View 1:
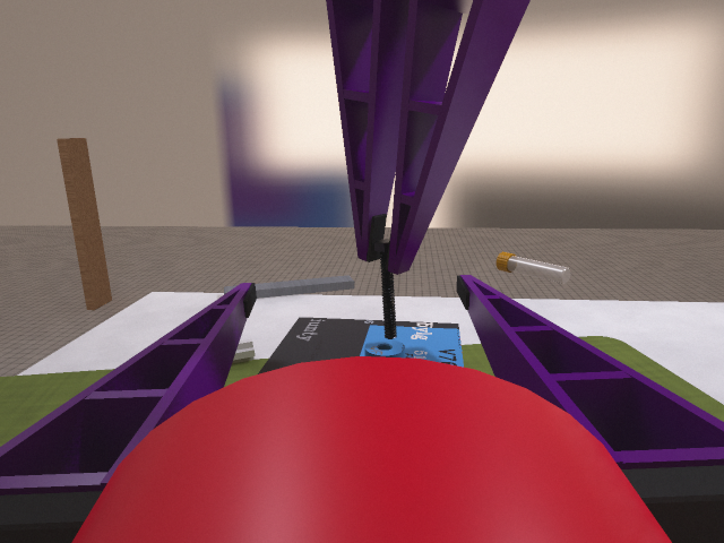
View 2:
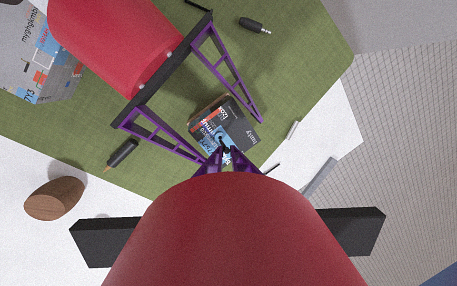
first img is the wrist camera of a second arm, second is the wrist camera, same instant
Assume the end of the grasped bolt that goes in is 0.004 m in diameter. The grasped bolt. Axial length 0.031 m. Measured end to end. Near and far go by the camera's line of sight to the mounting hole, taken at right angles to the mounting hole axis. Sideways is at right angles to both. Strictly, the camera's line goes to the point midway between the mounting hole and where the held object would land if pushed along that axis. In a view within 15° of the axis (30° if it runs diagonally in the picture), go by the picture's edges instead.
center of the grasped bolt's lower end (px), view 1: (390, 337)
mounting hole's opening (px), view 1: (384, 346)
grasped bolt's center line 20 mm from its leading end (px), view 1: (387, 275)
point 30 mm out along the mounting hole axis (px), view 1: (384, 252)
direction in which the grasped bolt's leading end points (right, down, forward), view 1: [0.07, 0.97, 0.25]
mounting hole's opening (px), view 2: (220, 137)
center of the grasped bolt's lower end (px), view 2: (220, 140)
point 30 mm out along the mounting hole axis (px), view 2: (224, 147)
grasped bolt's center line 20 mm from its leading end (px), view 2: (224, 147)
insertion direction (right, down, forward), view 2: [-0.20, -0.36, 0.91]
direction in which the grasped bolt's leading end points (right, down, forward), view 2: [-0.25, -0.33, 0.91]
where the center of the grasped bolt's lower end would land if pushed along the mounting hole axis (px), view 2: (220, 140)
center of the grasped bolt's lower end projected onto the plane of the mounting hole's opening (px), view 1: (390, 343)
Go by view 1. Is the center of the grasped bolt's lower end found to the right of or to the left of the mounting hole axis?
right
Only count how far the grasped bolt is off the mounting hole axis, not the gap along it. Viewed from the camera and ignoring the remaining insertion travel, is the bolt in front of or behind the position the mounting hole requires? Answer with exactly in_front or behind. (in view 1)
behind
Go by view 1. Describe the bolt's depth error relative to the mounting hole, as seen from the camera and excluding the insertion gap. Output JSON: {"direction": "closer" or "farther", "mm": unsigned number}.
{"direction": "farther", "mm": 2.2}
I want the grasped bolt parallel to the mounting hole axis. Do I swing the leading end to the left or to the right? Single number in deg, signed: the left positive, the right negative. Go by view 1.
+3
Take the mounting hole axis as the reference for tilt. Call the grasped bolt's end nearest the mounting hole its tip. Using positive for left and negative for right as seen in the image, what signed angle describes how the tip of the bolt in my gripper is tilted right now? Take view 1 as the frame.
-3°
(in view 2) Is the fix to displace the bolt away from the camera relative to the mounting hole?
No
